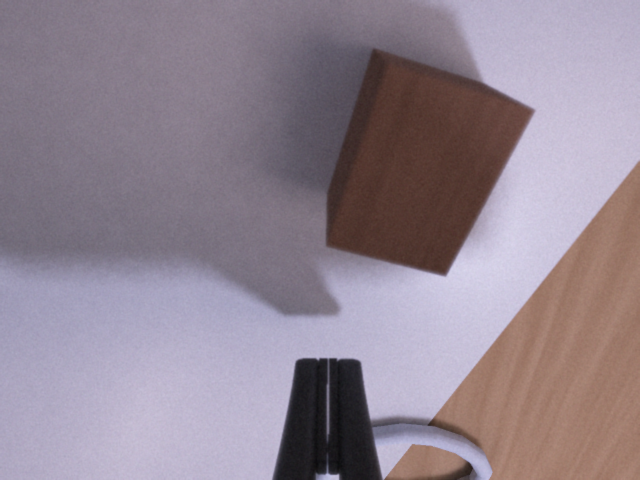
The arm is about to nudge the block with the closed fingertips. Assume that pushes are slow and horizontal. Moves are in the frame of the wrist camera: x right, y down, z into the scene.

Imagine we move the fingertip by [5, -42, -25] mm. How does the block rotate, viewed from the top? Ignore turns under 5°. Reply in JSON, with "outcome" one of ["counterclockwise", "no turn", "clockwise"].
{"outcome": "clockwise"}
